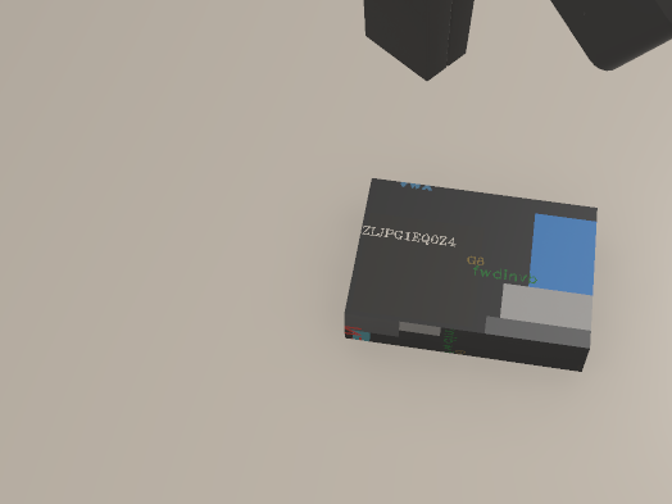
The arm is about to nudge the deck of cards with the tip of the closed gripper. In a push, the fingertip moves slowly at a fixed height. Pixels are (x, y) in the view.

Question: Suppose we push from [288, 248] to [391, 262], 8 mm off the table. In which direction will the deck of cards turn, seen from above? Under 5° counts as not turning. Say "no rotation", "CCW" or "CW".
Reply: no rotation
